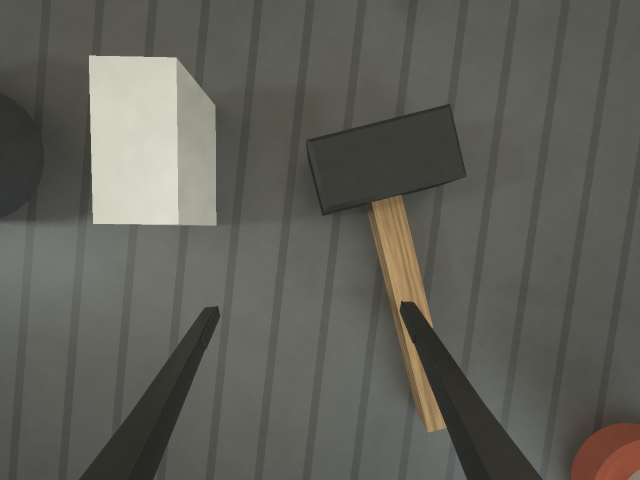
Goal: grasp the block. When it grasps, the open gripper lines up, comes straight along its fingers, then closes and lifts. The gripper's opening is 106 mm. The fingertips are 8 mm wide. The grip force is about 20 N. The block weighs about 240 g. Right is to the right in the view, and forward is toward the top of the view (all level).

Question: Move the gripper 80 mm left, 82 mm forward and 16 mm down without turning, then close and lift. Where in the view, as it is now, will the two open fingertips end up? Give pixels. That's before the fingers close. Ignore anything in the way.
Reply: (97, 174) and (267, 171)

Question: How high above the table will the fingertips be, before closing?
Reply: 42 mm

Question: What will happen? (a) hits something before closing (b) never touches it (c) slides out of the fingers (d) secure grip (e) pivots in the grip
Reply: d

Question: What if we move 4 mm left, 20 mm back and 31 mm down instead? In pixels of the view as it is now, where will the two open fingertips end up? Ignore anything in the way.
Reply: (229, 326) and (380, 322)

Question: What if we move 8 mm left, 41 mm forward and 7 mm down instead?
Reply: (208, 240) and (383, 236)

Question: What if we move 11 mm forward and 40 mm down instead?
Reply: (238, 279) and (383, 276)

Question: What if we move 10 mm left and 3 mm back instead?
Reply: (202, 315) and (383, 310)

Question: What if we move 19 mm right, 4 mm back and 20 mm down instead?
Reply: (259, 307) and (419, 303)

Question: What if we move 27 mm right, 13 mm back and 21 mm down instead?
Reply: (271, 319) and (429, 315)
